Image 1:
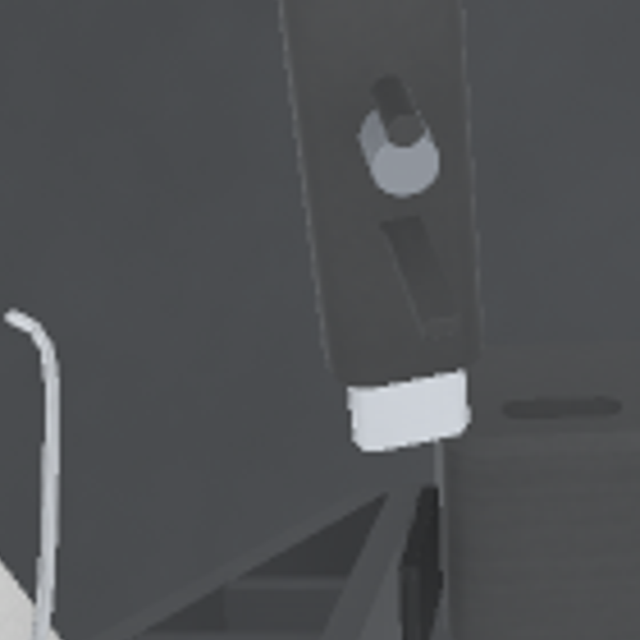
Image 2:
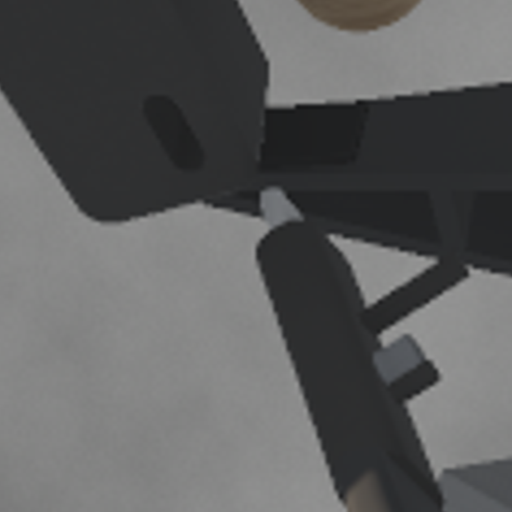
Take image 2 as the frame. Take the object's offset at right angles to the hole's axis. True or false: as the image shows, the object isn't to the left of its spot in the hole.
True

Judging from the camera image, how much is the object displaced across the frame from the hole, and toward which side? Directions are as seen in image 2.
11 mm toward the right

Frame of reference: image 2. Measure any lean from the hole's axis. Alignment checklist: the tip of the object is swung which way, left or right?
left

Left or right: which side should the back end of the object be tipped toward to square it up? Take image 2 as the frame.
Left

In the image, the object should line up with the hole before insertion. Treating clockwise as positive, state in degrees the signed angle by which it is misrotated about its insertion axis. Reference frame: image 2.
-10°

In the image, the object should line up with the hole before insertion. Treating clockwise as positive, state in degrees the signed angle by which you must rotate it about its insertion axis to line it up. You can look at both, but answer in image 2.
+10°

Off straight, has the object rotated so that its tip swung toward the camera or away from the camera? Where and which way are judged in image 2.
Away from the camera

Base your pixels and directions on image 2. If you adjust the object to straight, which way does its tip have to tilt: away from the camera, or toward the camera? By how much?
Toward the camera, 6 degrees

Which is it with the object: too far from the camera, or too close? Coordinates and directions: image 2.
Too far from the camera, 6 mm.

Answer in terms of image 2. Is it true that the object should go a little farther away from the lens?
No
